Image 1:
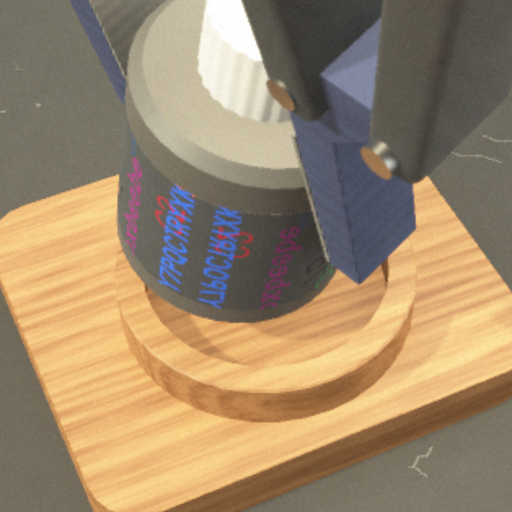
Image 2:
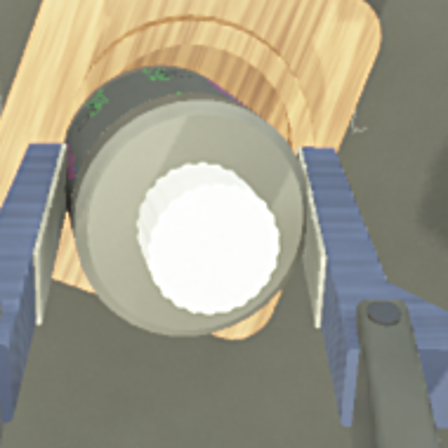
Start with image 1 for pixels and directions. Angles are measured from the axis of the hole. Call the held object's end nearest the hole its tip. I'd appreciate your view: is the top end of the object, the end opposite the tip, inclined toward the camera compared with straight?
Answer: Yes
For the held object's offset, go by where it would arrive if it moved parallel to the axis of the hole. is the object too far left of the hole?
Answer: yes
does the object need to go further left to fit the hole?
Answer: no
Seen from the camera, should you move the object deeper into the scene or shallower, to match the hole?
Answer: Shallower
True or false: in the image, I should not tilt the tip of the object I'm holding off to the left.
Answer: True
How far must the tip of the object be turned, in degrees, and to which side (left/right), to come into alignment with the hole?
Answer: 9 degrees, right
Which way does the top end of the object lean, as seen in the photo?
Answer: Right
